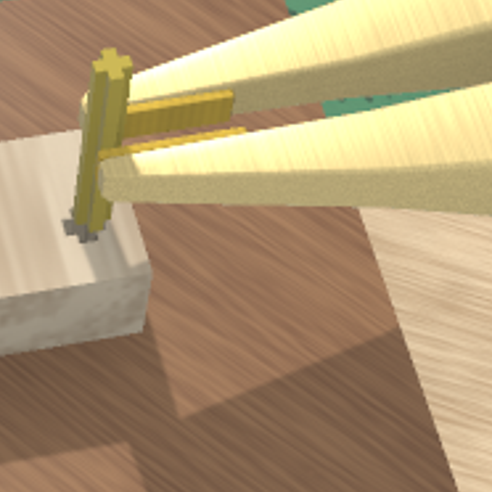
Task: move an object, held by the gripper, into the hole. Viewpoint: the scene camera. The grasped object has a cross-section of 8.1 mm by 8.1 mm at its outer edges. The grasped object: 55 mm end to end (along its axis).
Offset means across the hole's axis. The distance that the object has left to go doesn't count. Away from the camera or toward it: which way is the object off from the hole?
away
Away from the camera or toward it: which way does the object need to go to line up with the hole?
toward
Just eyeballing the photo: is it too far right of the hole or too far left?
It's too far right.
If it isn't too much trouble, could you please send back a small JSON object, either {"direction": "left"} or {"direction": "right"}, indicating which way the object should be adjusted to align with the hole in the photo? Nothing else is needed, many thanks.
{"direction": "left"}
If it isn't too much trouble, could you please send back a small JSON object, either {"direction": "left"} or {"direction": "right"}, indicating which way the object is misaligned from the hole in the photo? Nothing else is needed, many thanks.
{"direction": "right"}
